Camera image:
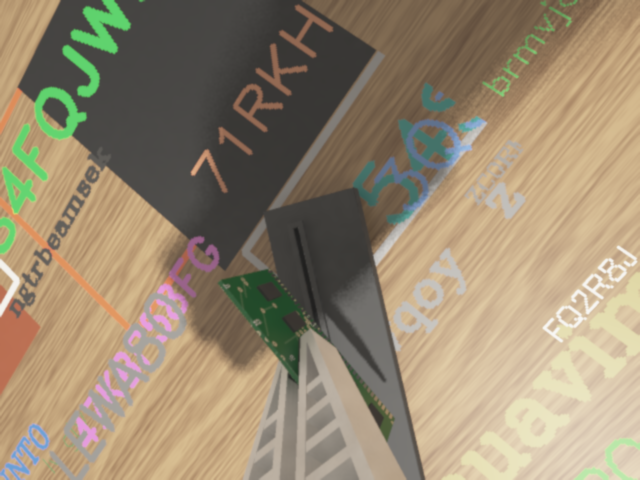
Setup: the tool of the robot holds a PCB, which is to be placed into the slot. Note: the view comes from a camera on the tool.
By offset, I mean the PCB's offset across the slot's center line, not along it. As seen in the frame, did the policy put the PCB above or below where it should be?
Below
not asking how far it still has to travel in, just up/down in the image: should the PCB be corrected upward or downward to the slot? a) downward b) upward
b
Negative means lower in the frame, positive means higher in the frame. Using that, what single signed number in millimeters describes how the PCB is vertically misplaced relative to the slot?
-7.4 mm
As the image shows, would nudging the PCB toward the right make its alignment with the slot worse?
Yes
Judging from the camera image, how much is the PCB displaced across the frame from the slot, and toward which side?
9.9 mm toward the right
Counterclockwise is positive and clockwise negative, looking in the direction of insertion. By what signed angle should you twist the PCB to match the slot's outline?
-29°
